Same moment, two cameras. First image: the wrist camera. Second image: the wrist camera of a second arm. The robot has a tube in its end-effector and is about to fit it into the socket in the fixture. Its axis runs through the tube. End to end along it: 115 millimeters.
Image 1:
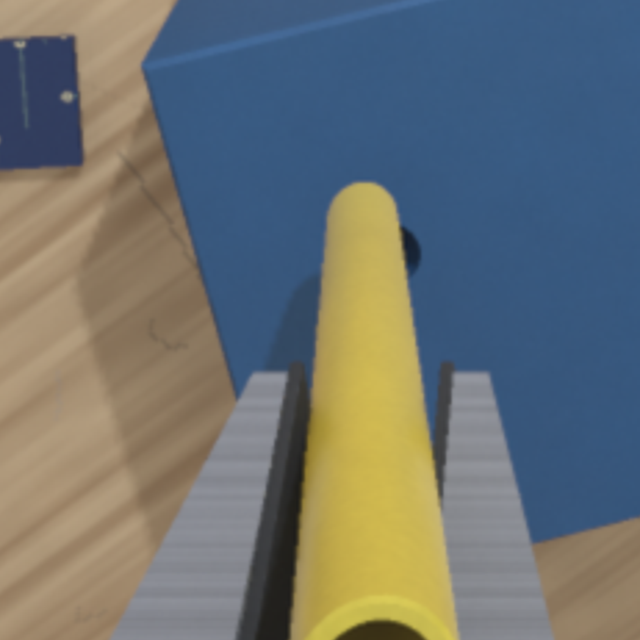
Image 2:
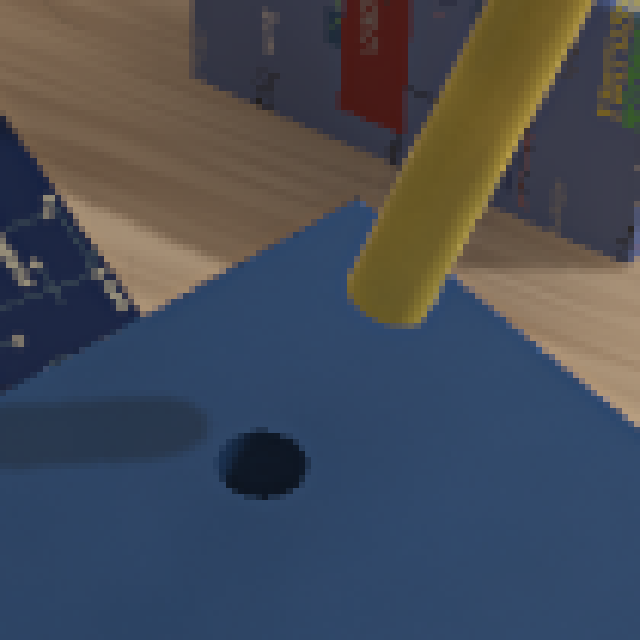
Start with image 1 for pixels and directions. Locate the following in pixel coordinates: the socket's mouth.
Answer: (386, 255)
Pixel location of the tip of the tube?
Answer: (362, 218)
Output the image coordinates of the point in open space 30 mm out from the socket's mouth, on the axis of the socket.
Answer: (364, 402)
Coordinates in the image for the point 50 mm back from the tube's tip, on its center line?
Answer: (365, 328)
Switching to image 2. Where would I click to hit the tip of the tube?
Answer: (387, 296)
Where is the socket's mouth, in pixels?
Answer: (262, 464)
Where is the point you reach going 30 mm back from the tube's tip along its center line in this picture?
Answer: (514, 50)
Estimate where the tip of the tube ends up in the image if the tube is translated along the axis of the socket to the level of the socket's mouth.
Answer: (380, 411)
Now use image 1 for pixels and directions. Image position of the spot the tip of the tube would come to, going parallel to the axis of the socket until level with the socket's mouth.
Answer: (374, 155)
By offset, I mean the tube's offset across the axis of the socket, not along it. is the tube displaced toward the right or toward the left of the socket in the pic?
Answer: toward the left
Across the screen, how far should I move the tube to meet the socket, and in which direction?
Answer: 3.7 mm to the right
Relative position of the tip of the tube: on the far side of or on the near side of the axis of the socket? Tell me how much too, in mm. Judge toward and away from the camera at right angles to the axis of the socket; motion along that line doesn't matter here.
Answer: Near side, 13.0 mm
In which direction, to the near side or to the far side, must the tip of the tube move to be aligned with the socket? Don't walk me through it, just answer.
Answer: Far side
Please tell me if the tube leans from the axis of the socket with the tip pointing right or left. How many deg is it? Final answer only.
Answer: Left, 3°
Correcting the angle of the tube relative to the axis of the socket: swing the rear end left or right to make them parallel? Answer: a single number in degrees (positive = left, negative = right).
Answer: 3
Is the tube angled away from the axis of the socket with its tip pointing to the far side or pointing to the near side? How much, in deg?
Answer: Far side, 19°
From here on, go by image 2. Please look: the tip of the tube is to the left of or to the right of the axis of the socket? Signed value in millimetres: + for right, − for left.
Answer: 11.1
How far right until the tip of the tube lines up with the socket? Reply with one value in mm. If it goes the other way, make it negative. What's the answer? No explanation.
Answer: -11.1
